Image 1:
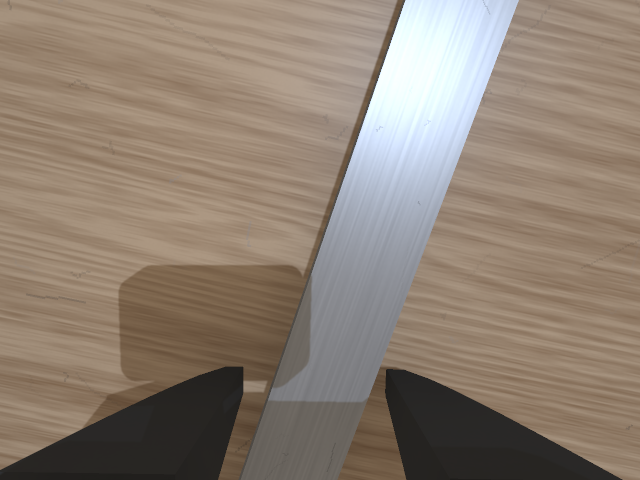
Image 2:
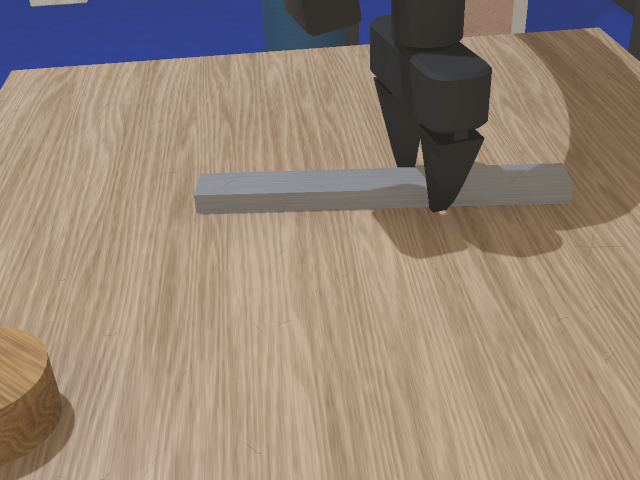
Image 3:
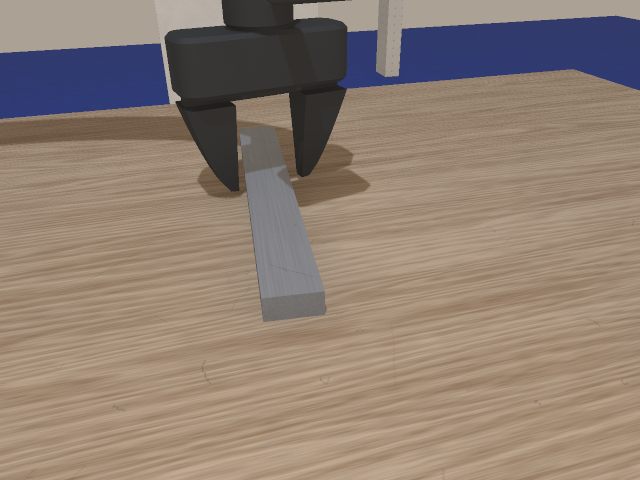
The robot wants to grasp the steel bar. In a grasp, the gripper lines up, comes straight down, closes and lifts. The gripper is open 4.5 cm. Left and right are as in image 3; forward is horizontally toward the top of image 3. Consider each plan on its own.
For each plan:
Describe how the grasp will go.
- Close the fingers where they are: It swings in the fingers, since they grip too far from its center of mass.
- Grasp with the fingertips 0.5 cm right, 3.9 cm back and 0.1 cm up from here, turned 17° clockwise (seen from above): It's held firmly, and lifts cleanly.
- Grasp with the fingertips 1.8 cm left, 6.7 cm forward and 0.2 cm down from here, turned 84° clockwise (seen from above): A finger hits the steel bar on the way in.
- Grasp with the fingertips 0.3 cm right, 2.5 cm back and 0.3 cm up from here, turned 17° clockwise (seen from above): It's held firmly, and lifts cleanly.
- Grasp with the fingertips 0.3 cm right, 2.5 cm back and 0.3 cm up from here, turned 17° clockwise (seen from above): It's held firmly, and lifts cleanly.
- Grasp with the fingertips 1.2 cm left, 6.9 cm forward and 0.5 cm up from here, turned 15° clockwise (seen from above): It swings in the fingers, since they grip too far from its center of mass.
